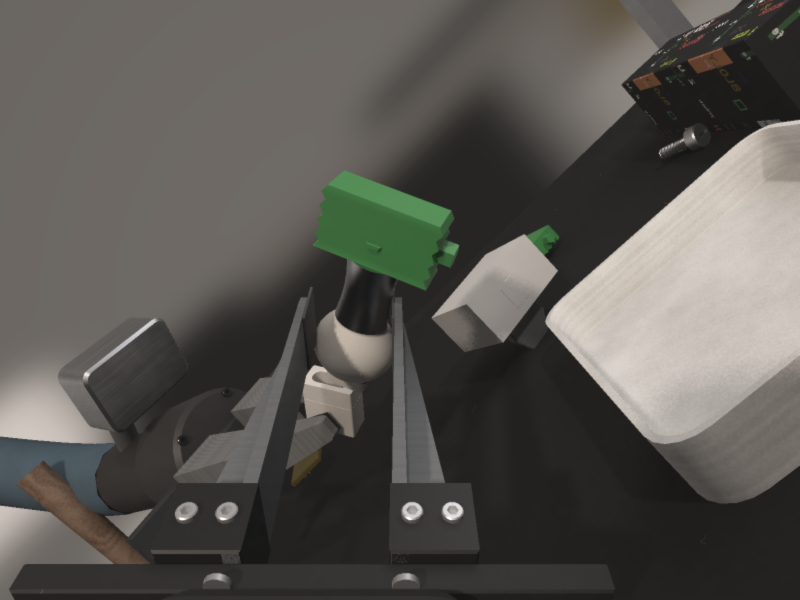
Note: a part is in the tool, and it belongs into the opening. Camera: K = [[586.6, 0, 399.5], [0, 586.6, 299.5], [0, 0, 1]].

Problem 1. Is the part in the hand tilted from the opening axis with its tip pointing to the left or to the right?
Left

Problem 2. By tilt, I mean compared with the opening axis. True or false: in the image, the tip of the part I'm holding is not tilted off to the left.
False

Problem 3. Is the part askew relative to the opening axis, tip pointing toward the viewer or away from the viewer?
Away

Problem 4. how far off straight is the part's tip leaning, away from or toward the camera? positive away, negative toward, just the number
+6°

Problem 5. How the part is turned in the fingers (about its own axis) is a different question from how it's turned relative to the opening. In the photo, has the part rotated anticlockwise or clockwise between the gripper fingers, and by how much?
It has rotated 20° clockwise between the fingers.

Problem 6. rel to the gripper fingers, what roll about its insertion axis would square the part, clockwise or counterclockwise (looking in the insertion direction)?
counterclockwise

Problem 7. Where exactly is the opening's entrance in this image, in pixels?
(331, 379)

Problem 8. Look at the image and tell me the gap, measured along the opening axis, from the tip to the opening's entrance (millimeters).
10 mm

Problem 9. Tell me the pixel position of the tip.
(346, 381)

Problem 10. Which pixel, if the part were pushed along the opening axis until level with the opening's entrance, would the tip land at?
(348, 401)

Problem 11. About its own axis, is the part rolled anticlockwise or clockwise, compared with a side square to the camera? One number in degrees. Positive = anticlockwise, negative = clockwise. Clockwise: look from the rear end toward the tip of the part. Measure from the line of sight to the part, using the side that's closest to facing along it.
-14

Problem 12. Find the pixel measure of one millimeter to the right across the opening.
2.5

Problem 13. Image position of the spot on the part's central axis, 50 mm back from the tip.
(371, 275)

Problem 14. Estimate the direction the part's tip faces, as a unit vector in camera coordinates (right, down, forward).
[-0.22, 0.77, 0.60]

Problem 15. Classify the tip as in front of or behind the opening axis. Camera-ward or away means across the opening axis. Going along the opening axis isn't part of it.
In front

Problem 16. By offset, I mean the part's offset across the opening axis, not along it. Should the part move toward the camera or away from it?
away
